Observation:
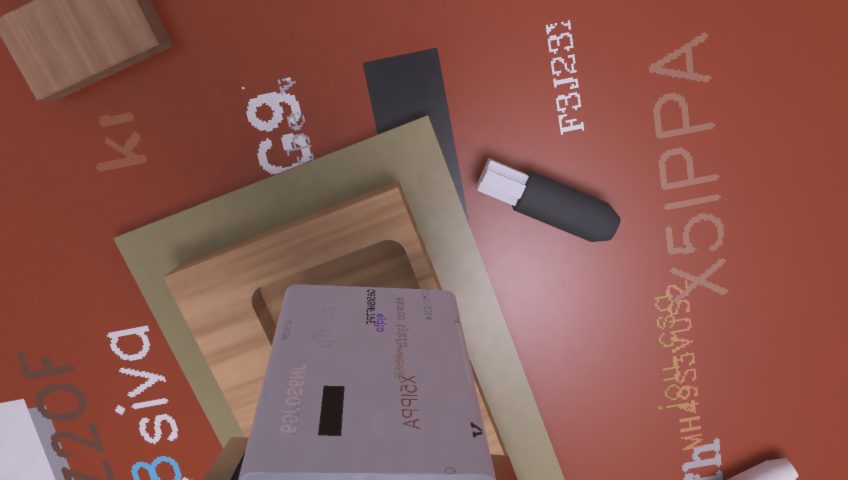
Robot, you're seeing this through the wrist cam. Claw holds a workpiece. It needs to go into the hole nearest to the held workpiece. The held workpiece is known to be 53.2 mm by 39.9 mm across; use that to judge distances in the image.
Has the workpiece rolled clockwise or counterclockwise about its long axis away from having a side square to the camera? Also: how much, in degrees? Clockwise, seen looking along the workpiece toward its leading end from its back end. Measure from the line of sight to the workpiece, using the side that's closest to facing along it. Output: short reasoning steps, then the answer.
Across its leading end, its midline runs from (285,337) to (450,342)
Square to the camera, that would run from (285,339) to (450,339)
So it's rolled about 2° clockwise
So: Clockwise, 2°

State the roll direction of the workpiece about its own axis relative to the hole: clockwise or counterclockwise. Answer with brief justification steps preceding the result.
Across its leading end, its midline runs from (285,337) to (450,342)
Matched to the hole, that would run from (294,366) to (446,312)
So it's rolled about 26° clockwise
So: Clockwise

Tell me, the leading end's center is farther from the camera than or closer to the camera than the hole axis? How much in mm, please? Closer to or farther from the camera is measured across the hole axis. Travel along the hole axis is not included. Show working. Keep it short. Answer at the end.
Leading end at (369,339), hole at (346,319)
Gap along the axis ≈ 20.7 mm
Pushed straight in, it lands at (373,315)
Its miss has a component of 10.5 px closer to the camera
Scale that way ≈ 2.62 px/mm
Offset = 10.5 / 2.62 = 4.0 mm
So: Closer, 4.0 mm

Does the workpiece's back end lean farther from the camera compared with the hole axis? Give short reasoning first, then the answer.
Leading end at (369,339)
50 mm back along its center line: (367,458)
If it were straight, that would be at (352,423)
The difference has a component of 33.3 px farther from the camera
At about 3.59 px/mm, that's 33.3 / 3.59 = 9.3 mm
Its back end leans asin(9.3 / 50) = 11° that way, so its leading end points closer to the camera
So: Yes

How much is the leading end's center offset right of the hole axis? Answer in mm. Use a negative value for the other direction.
9.2

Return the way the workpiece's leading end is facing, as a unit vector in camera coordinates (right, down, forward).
[-0.07, -0.44, 0.90]

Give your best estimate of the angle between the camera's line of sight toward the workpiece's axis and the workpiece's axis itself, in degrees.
36°
